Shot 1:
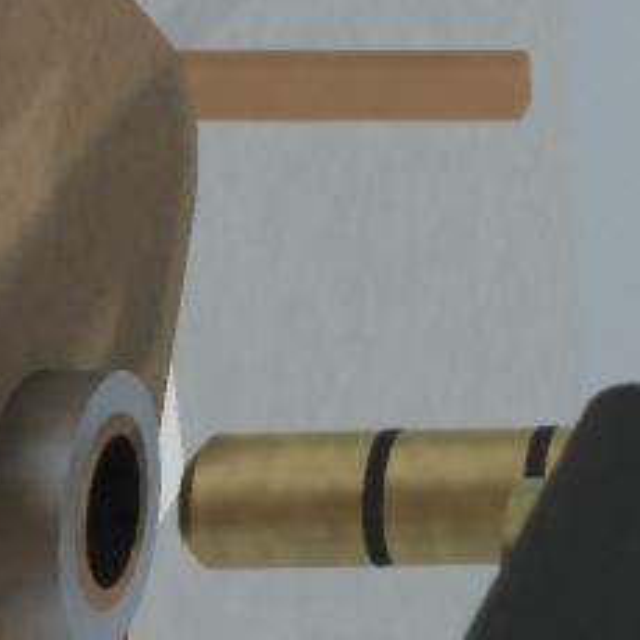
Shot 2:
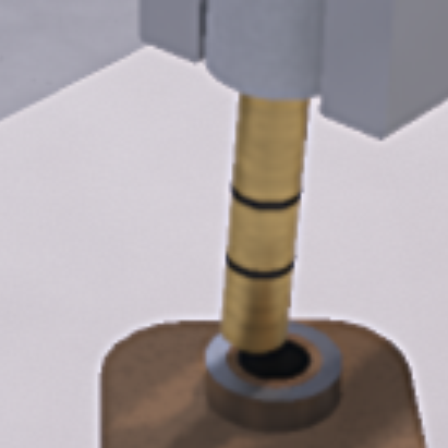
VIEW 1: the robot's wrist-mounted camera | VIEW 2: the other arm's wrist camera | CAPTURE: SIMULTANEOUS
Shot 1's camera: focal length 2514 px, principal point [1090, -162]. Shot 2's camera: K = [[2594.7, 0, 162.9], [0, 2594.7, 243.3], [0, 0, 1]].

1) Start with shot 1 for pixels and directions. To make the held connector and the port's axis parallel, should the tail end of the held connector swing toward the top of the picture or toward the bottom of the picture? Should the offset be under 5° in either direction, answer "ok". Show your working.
Leading end at [194, 501]
10 mm back along its center line: [402, 497]
If it were straight, that would be at [404, 500]
The difference has a component of 3.1 px toward the top of the picture
At about 21.6 px/mm, that's 3.1 / 21.6 = 0.1 mm
Its tail end leans asin(0.1 / 10) = 1° that way, so its leading end points toward the bottom of the picture
Final answer: ok

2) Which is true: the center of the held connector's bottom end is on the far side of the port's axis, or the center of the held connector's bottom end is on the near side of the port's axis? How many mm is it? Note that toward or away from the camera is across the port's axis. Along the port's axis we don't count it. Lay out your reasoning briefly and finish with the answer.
Shot 1: leading end at [194, 501], port at [112, 510]
Shot 2: leading end at [253, 339], port at [274, 359]
Let g be the gap along the axis, d the offset away from shot 1's camera, and s the offset downward in shot 1
s ≈ -0.4 mm
In shot 1 it looks 3.6 mm out along the axis: 0.94 g + 0.33 d = 3.6
In shot 2 it looks -2.0 mm across the axis (right is positive): -0.95 d - 0.31 s = -2.0
Solving: g = 3.0 mm, d = 2.2 mm
Final answer: 2.2 mm to the far side
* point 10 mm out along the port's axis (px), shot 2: [278, 272]
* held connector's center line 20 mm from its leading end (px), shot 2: [268, 158]
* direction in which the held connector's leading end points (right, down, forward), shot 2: [-0.05, 0.83, 0.56]
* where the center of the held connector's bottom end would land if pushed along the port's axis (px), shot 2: [252, 365]
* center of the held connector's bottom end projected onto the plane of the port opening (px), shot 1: [130, 501]
